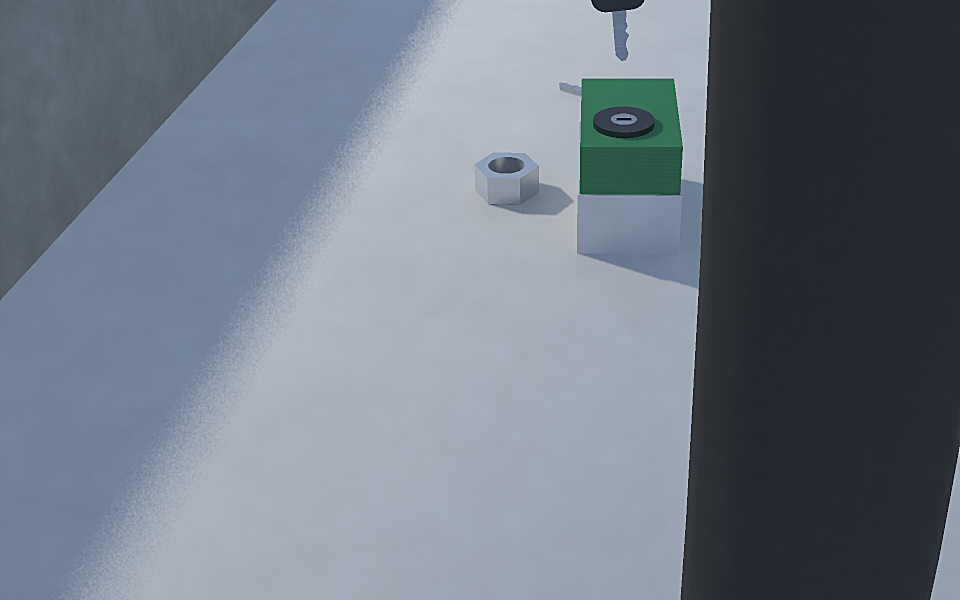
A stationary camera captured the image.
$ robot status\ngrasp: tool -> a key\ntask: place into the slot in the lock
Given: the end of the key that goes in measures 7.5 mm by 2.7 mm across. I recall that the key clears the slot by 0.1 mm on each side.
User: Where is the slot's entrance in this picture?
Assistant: [623, 119]

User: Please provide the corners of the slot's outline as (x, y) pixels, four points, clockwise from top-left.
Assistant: [616, 117], [631, 117], [631, 120], [616, 120]

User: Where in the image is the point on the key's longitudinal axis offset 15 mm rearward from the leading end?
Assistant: [621, 30]

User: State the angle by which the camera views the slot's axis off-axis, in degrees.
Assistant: 65°

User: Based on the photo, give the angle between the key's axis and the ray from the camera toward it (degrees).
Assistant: 88°

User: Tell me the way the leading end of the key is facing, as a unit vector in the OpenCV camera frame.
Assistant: [0.11, 0.97, 0.21]

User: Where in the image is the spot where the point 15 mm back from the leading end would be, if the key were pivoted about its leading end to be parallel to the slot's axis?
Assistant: [624, 32]

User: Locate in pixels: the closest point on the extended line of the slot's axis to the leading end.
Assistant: [625, 60]

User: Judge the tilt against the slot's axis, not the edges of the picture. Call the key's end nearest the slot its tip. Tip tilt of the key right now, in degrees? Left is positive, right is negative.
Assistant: -7°

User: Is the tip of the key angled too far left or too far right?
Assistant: Too far right

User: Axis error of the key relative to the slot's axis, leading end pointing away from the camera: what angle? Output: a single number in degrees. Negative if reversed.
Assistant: -20

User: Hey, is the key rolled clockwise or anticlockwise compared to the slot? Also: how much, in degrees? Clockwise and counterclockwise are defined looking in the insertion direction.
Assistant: Hard to tell from this view: somewhere between 20° clockwise and 11° anticlockwise. A closer look or another angle would help.
